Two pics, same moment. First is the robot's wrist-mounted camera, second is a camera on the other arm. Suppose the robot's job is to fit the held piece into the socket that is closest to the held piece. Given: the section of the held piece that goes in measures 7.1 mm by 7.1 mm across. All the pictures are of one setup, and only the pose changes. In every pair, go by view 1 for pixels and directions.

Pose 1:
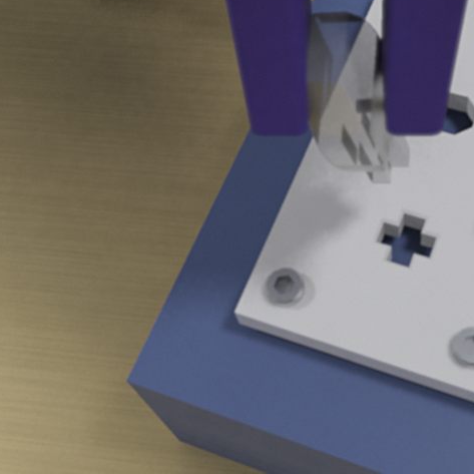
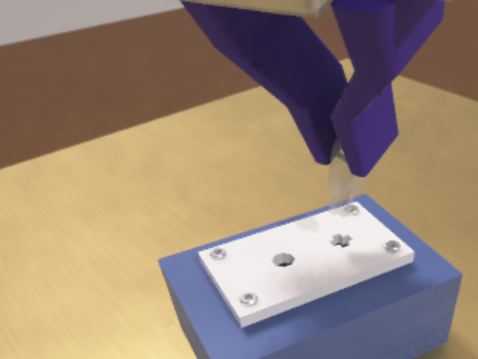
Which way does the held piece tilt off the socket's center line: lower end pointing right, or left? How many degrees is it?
Right, 9°
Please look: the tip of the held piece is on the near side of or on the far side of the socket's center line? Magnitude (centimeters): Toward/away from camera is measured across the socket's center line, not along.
Far side, 0.45 cm
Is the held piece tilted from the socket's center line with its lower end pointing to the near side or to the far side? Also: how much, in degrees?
Far side, 10°
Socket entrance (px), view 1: [406, 238]
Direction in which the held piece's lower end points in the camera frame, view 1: [0.22, 0.34, 0.91]
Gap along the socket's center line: 1.49 cm

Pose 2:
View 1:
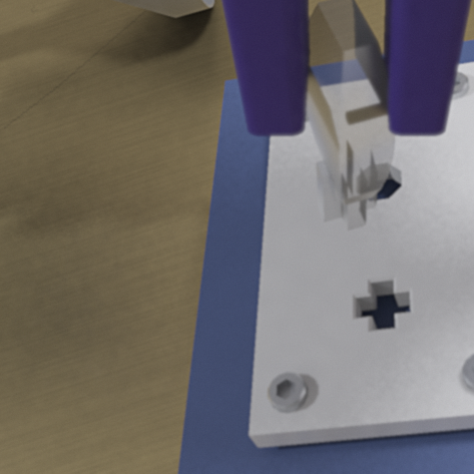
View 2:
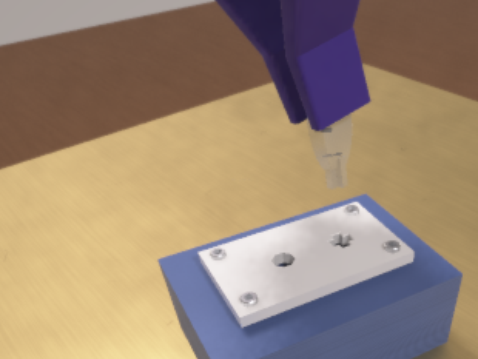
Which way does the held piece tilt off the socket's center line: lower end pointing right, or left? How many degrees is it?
Left, 12°
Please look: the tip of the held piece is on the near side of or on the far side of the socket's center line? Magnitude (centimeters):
Far side, 0.15 cm
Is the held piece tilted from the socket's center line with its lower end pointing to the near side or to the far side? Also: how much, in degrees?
Far side, 4°
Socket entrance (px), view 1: [382, 303]
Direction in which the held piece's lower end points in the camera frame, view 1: [0.00, 0.63, 0.78]
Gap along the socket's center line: 2.19 cm

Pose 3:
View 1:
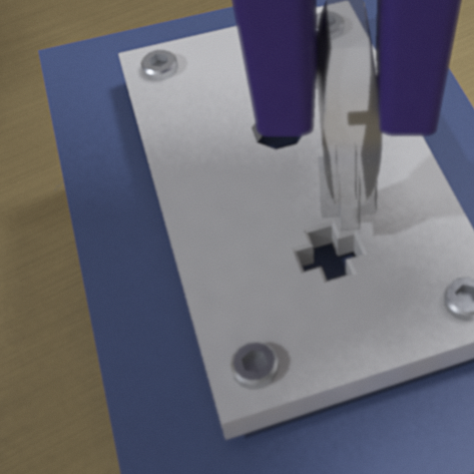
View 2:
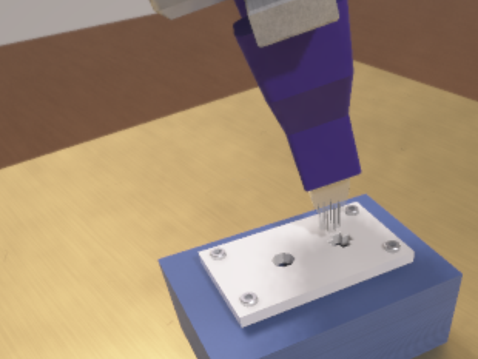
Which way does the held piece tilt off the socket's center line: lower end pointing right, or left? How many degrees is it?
0°
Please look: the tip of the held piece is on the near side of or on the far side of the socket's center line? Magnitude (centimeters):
Far side, 0.37 cm
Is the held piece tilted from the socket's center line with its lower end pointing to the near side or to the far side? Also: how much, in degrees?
0°
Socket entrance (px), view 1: [329, 251]
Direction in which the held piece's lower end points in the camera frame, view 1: [0.00, 0.64, 0.77]
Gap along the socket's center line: 0.42 cm

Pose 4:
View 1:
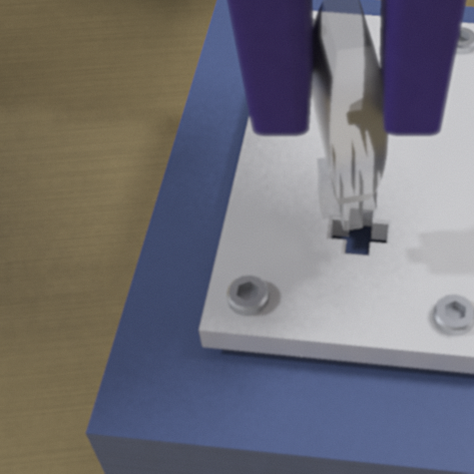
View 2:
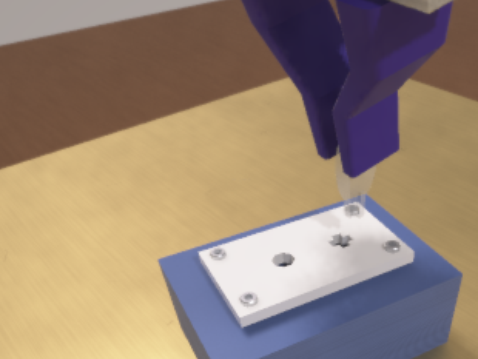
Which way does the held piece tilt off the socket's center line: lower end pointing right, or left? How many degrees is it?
Right, 1°
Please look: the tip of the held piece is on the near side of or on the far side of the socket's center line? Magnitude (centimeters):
Near side, 0.43 cm
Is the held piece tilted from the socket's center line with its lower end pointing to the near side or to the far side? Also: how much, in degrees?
Far side, 1°
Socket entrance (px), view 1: [359, 229]
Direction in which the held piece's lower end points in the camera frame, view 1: [0.00, 0.63, 0.78]
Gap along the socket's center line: 1.03 cm

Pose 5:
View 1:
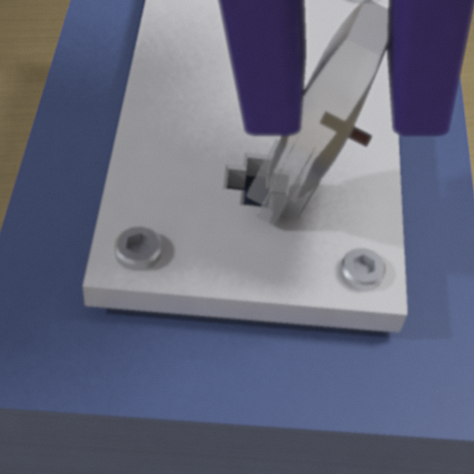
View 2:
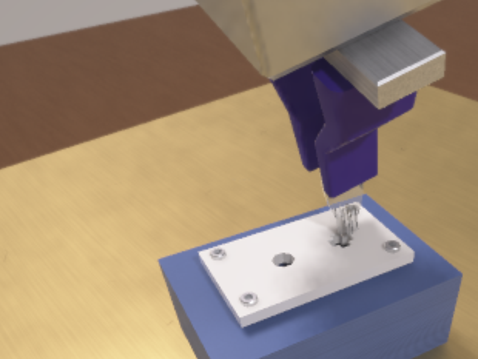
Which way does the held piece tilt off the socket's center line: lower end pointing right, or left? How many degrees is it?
Left, 13°
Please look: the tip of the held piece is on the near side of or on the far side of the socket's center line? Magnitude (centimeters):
Near side, 0.41 cm
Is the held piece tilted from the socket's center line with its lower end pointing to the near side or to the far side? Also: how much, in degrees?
Near side, 2°
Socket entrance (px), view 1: [258, 179]
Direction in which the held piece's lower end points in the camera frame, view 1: [-0.38, 0.60, 0.70]
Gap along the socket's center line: 0.09 cm
